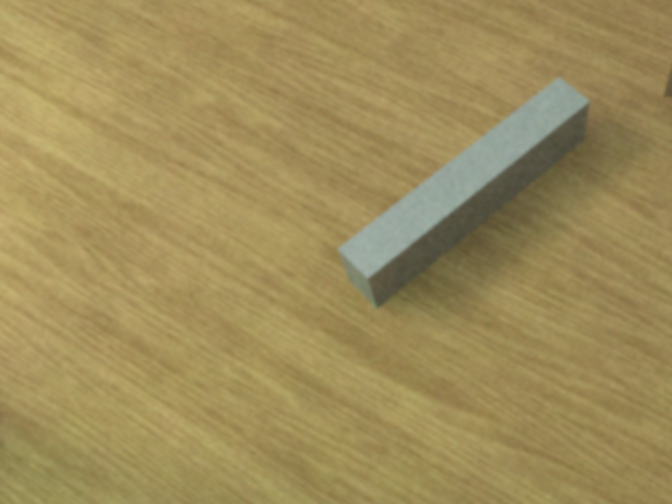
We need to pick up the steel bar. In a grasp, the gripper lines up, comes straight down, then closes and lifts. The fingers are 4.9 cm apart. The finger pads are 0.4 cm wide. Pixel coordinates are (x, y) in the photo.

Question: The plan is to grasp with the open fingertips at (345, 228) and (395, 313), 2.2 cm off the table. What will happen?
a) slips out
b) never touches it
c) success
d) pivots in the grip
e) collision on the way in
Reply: d
